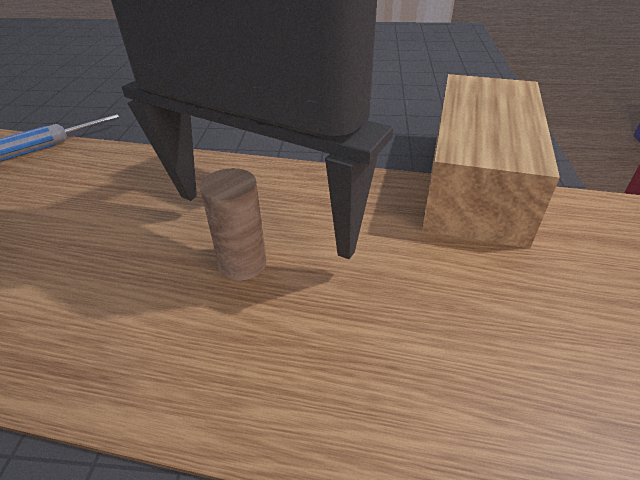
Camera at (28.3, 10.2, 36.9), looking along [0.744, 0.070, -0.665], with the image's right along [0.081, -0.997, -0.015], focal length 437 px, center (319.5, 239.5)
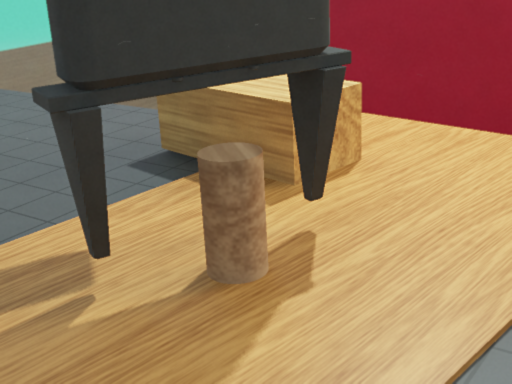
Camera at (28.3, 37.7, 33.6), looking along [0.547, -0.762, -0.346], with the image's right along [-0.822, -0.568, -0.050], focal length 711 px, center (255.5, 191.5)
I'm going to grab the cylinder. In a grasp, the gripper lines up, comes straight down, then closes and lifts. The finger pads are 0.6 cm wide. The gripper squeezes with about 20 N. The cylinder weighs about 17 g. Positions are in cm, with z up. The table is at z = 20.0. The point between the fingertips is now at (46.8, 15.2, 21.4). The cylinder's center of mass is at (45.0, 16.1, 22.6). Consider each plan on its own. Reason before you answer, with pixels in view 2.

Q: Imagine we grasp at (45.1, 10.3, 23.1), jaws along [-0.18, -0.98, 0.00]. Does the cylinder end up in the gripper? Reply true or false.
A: Open fingertips: (227, 192) and (366, 138)
Their height above the table: 3.1 cm
Way in: a finger hits the cylinder at (219, 148).
Answer: false

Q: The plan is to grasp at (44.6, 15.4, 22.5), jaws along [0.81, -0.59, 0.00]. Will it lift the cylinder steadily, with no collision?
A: Open fingertips: (218, 177) and (296, 259)
Their height above the table: 2.5 cm
Way in: clear.
The fingers overlap it by 2.8 cm from their tips.
Width at the pads: 2.5 cm
Once gripped, the pads press on it head-on.
Weight: about 17 g
Center of mass: (233, 212), 0.8 cm horizontally from the middle of where it's gripped
The pads can hold that.
Answer: Yes.

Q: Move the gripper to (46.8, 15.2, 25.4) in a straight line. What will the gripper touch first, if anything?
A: Path of the gripper's tip: (215, 225) to (208, 137)
Height above the table: 1.4 cm to 5.4 cm
Nothing is in the way.
Answer: Nothing

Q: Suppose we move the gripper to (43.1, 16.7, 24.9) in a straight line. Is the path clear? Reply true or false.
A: Path of the gripper's tip: (215, 225) to (260, 173)
Height above the table: 1.4 cm to 4.9 cm
Nothing is in the way.
Answer: true

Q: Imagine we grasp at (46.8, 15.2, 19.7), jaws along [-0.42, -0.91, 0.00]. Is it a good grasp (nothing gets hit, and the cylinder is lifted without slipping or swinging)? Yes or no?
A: Open fingertips: (113, 290) and (308, 233)
Their height above the table: -0.3 cm
Way in: a finger hits the table at (305, 225).
Answer: No

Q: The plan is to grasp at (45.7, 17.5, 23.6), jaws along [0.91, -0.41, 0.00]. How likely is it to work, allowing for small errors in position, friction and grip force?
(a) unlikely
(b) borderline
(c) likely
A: Open fingertips: (149, 167) and (264, 238)
Their height above the table: 3.6 cm
Way in: clear.
The fingers overlap it by 1.6 cm from their tips.
They meet a corner or a slope.
That's too steep for friction to hold.
Answer: a

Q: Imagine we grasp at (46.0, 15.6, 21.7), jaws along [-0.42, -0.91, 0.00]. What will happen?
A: Open fingertips: (114, 254) and (317, 199)
Their height above the table: 1.7 cm
Way in: clear.
The fingers overlap it by 3.5 cm from their tips.
Width at the pads: 2.5 cm
Once gripped, the pads press on it head-on.
Weight: about 17 g
Center of mass: (233, 212), 1.1 cm horizontally from the middle of where it's gripped
The pads can hold that.
Answer: It's held firmly, and lifts cleanly.
